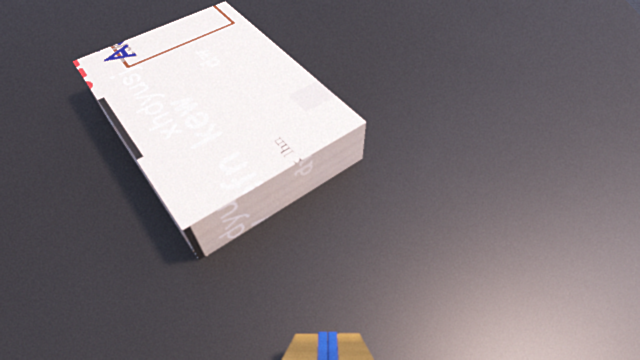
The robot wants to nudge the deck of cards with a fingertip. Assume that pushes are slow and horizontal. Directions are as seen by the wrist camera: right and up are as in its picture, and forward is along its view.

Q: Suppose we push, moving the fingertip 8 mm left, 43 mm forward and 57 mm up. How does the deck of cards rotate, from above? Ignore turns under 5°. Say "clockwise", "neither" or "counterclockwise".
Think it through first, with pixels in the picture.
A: The push goes from [327, 345] to [304, 140].
In the picture, it goes mostly up.
The center of mass is at [214, 108].
The push's line passes right of the center of mass.
Pushing up, right of the center of mass, turns it counterclockwise.
Answer: counterclockwise

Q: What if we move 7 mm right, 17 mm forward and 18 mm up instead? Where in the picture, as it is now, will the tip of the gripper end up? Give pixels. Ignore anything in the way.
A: [349, 261]
